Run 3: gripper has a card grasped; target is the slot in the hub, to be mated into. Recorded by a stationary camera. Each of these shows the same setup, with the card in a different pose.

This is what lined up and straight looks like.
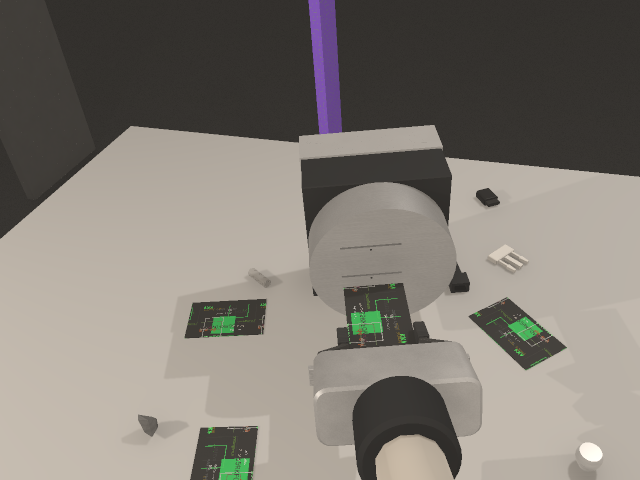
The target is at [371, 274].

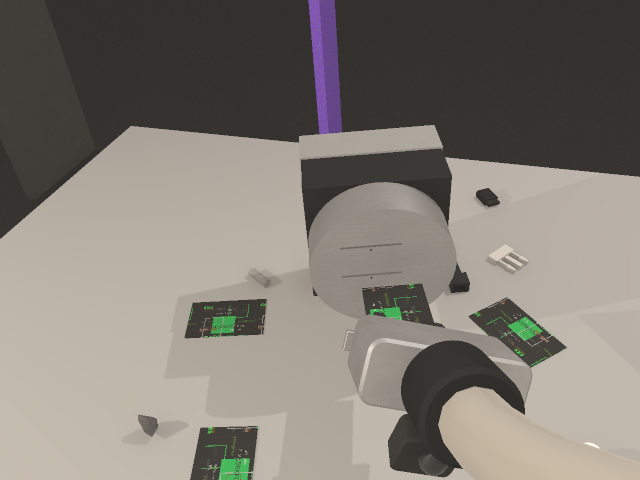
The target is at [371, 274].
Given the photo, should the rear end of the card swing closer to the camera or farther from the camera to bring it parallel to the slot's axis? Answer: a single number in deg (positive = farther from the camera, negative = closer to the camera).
+9
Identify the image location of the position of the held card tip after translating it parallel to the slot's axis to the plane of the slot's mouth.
[389, 271]
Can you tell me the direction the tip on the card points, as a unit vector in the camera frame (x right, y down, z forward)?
[-0.02, -0.48, 0.88]
